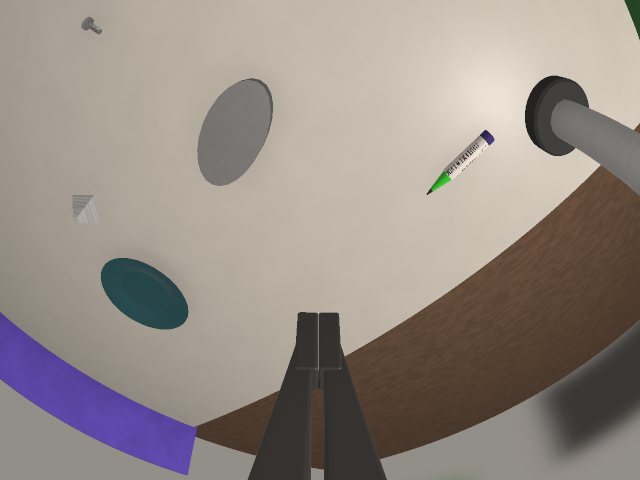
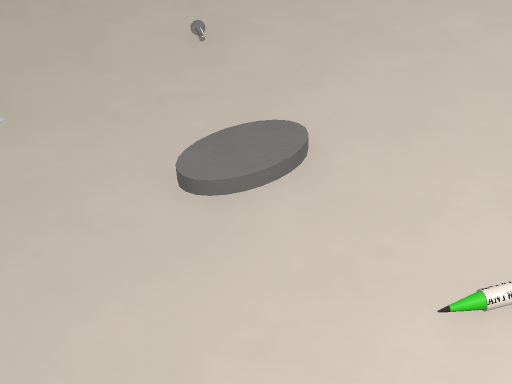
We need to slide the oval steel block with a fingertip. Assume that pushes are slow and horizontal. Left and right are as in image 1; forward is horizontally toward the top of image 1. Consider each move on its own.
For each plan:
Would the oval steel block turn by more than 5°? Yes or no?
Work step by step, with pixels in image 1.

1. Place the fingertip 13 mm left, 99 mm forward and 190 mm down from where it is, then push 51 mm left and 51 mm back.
Center of mass: (233, 133)
Path: (303, 58) to (248, 116)
The line of the push goes through the center of mass.
That leaves almost no lever to turn it.
Answer: No

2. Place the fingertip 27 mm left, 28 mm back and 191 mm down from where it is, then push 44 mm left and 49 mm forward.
Center of mass: (233, 133)
Path: (292, 188) to (244, 143)
The line of the push goes through the center of mass.
That leaves almost no lever to turn it.
Answer: No

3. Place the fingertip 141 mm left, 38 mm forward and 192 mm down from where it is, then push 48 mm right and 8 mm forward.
Center of mass: (233, 133)
Path: (175, 132) to (220, 120)
Looking along the push, its line passes 15 mm left of the center of mass.
Pushing on the left turns it clockwise.
Answer: Yes

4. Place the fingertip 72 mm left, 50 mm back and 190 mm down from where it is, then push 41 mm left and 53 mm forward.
Center of mass: (233, 133)
Path: (250, 208) to (206, 163)
Looking along the push, its line passes 43 mm left of the center of mass.
Pushing on the left turns it clockwise.
Answer: Yes

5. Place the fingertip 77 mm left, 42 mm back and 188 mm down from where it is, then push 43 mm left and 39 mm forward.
Center of mass: (233, 133)
Path: (244, 202) to (199, 170)
Looking along the push, its line passes 52 mm left of the center of mass.
Pushing on the left turns it clockwise.
Answer: Yes
